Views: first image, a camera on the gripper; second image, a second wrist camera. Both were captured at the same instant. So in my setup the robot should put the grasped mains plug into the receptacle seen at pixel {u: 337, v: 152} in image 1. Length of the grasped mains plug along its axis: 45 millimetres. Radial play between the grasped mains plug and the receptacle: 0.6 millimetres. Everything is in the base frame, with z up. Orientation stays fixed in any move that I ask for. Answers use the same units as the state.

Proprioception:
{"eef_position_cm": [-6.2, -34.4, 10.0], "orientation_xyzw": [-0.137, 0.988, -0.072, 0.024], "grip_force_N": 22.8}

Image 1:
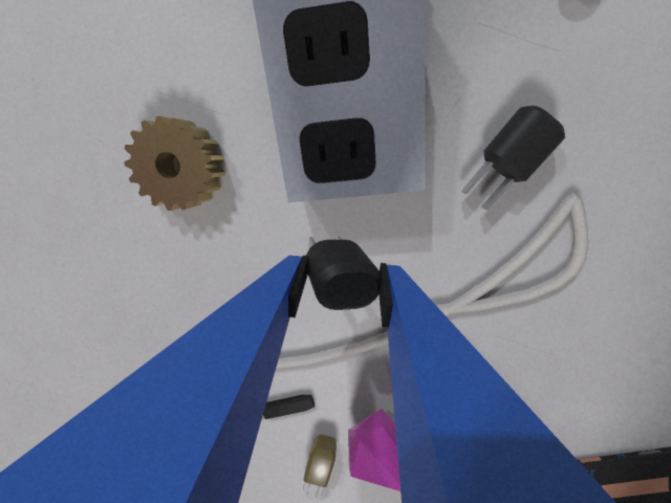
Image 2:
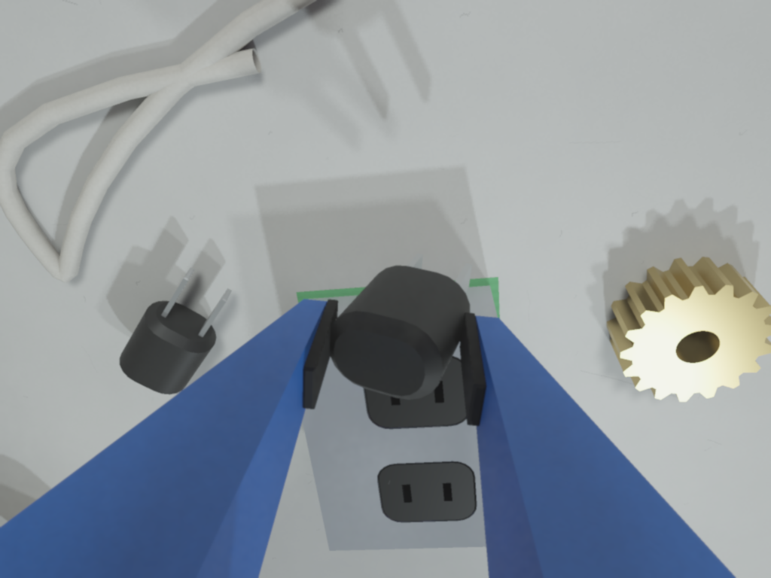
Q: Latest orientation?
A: [-0.137, 0.988, -0.072, 0.024]
